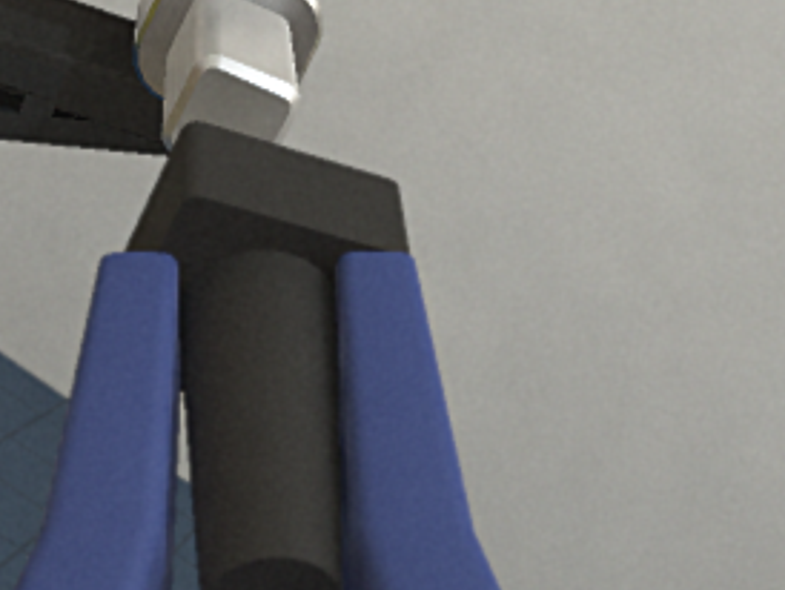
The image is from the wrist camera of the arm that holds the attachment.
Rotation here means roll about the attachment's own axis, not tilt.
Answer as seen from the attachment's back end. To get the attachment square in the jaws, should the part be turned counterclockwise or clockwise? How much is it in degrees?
22° counterclockwise
